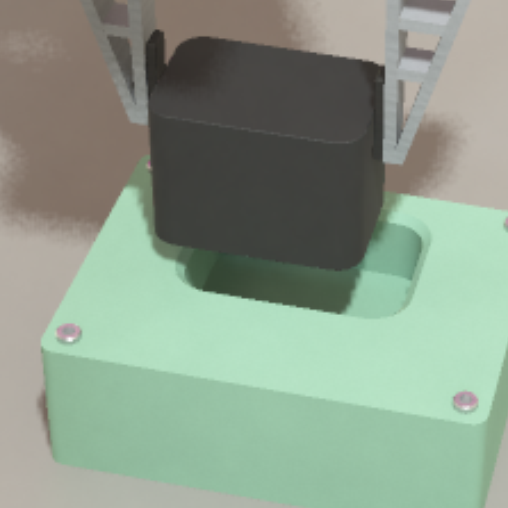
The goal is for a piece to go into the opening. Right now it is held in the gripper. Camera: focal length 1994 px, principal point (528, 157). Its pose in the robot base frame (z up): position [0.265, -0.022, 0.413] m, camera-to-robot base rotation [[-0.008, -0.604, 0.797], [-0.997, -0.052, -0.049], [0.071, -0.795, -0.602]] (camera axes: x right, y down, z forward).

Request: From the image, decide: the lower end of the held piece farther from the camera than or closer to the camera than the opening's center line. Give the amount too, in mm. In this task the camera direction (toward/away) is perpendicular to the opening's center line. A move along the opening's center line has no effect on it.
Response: Farther, 4 mm
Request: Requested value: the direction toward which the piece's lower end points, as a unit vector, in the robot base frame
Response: [0.00, 0.00, -1.00]
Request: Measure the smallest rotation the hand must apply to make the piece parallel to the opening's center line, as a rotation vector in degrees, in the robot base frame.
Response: [0, 0, 0]
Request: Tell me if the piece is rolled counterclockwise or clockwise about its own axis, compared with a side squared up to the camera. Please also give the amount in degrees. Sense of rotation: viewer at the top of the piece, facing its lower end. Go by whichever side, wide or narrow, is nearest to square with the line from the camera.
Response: Clockwise, 16°
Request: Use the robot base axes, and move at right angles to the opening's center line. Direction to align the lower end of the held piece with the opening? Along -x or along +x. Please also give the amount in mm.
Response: -x, 3 mm
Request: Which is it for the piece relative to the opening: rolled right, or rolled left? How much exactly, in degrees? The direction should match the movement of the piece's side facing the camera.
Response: 0°
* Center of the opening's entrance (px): (305, 250)
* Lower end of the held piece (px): (271, 214)
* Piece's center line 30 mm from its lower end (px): (269, 109)
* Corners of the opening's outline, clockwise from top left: (220, 188), (429, 222), (396, 317), (175, 280)
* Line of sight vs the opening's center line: 50°
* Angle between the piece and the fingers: 0°
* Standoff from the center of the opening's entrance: 8 mm
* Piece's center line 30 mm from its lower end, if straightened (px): (270, 109)
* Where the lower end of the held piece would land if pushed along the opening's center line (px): (271, 241)
